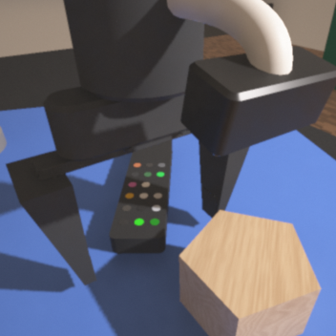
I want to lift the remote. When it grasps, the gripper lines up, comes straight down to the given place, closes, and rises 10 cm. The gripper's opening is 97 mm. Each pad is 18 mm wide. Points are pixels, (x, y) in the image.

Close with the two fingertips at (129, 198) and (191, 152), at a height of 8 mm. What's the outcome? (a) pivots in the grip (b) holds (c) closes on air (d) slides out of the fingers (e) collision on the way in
e
